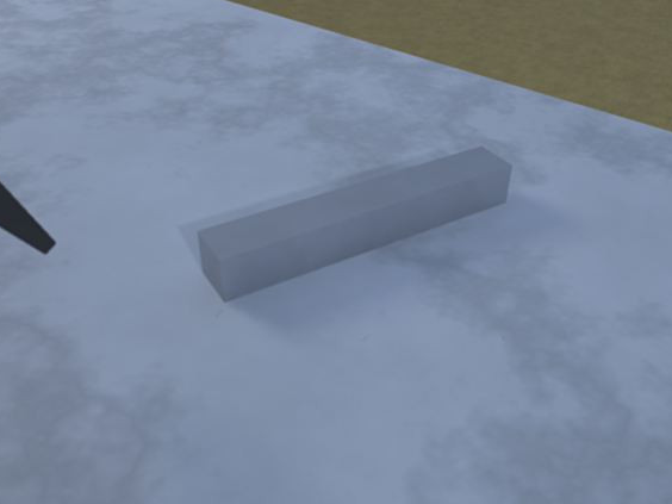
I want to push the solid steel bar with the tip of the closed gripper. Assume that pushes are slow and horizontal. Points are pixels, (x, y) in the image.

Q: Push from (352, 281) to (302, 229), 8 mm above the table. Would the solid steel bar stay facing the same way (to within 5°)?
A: No.
